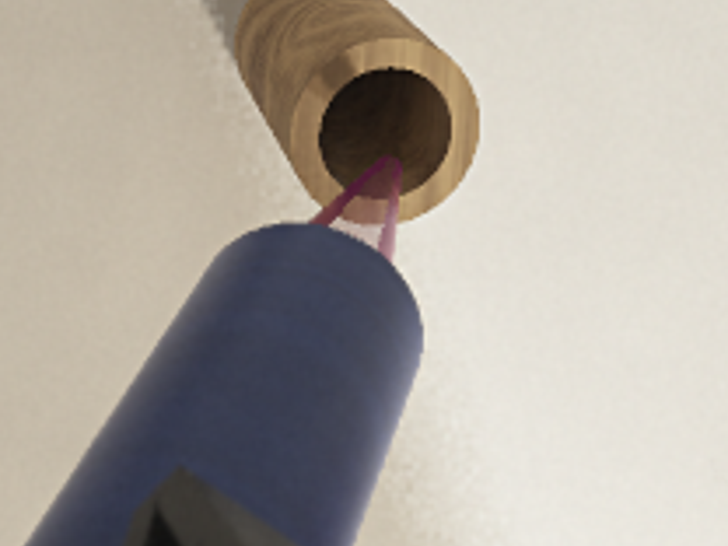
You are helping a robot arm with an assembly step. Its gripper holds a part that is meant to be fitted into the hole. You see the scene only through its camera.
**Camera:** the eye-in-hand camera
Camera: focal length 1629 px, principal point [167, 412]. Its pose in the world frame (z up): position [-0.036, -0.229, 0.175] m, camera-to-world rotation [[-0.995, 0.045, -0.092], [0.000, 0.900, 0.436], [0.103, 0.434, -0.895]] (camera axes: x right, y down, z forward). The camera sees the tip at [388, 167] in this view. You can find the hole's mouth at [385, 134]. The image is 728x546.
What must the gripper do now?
Swing the part's back end 23° to the right and 5° toward the top of the picture, pivoting on its tip. Move the part 1.9 mm toward the top of the picture. Then push it straight in.
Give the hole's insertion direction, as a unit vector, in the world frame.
[0.00, 0.00, -1.00]
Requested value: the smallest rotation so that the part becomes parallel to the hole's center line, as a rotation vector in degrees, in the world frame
[5, -23, 0]
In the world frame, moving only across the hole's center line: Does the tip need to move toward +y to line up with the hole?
no
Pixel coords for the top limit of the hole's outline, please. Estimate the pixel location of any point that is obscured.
[389, 67]
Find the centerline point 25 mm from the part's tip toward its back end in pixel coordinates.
[326, 291]
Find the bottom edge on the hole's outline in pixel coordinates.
[381, 199]
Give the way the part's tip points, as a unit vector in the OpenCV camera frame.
[0.30, -0.50, 0.81]
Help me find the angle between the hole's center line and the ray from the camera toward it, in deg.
21°
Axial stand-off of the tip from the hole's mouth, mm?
3.8 mm
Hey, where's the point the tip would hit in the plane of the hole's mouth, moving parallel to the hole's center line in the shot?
[379, 155]
